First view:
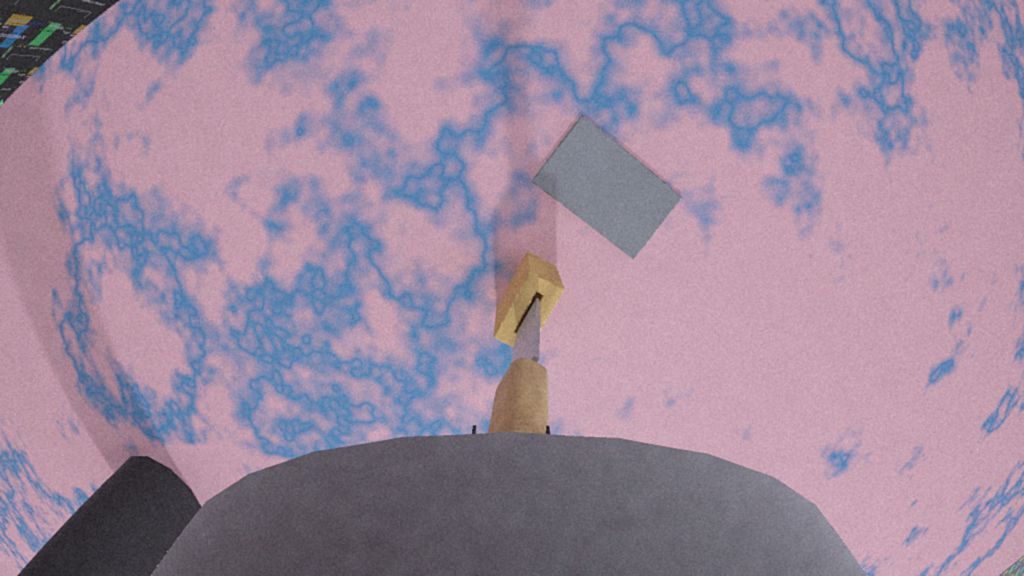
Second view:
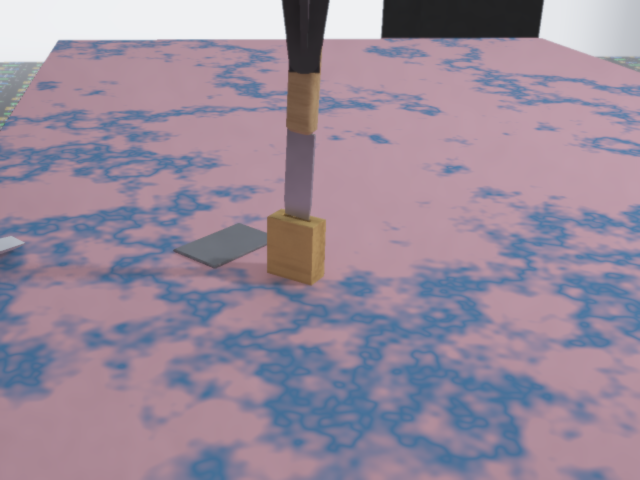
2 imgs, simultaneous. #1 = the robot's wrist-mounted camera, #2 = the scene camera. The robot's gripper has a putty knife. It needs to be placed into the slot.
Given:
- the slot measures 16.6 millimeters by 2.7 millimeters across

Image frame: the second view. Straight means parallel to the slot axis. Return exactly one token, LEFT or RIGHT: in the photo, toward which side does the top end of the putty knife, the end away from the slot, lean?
RIGHT
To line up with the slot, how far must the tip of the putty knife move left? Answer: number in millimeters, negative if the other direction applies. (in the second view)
0.2
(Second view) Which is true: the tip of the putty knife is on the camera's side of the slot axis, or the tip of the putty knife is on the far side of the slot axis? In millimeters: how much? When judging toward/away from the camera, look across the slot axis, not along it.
Camera's side, 0.1 mm
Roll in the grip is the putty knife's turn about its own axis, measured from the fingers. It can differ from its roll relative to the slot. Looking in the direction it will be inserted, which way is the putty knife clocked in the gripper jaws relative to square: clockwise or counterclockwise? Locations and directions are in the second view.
Clockwise
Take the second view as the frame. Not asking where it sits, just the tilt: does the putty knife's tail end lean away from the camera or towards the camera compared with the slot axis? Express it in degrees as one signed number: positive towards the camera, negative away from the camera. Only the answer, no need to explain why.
4
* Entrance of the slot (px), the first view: [528, 314]
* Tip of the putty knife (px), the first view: [528, 315]
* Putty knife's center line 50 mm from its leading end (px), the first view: [521, 388]
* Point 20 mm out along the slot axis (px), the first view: [530, 335]
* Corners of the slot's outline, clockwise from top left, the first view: [536, 291], [543, 295], [520, 335], [513, 332]
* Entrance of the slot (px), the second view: [296, 217]
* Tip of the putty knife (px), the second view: [297, 216]
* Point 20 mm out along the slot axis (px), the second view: [297, 180]
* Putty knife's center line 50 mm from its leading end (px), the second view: [301, 123]
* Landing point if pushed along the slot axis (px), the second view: [297, 217]
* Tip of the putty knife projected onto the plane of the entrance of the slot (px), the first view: [528, 314]
